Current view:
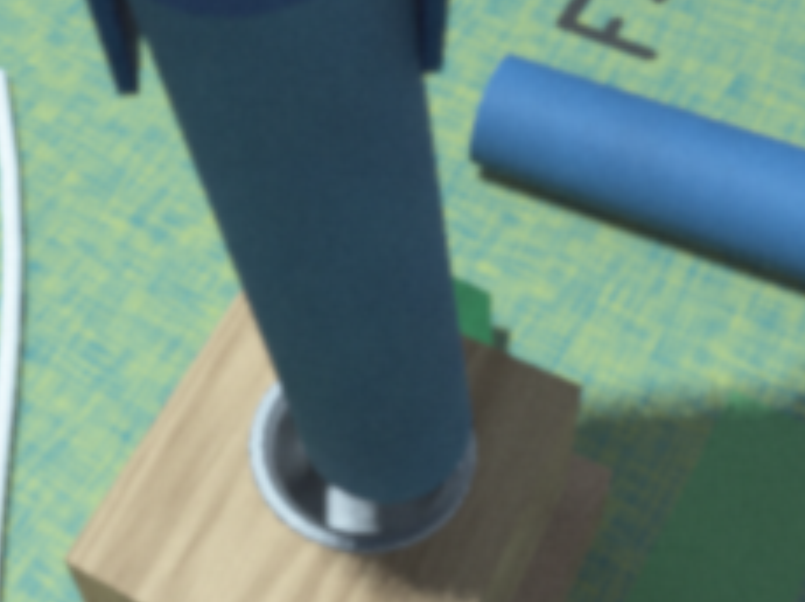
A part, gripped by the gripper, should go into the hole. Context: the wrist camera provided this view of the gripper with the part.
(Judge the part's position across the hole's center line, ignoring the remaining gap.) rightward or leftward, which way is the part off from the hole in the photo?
rightward
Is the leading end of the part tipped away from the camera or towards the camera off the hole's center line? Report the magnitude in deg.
away, 4.9°
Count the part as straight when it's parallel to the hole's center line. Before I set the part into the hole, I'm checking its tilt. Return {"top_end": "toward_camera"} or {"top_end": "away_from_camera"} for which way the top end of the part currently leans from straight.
{"top_end": "toward_camera"}
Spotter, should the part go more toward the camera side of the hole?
No
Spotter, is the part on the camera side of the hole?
Yes
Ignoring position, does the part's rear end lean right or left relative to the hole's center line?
left
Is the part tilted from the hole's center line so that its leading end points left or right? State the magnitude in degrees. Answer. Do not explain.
right, 5.0°
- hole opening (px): [361, 442]
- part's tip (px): [384, 419]
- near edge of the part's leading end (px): [390, 503]
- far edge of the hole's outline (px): [357, 364]
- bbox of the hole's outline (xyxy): [272, 364, 451, 527]
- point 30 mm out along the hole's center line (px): [355, 357]
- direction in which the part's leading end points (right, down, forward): [0.23, 0.57, 0.79]
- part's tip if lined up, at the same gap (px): [359, 412]
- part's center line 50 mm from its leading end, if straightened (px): [378, 256]
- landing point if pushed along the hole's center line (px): [385, 449]
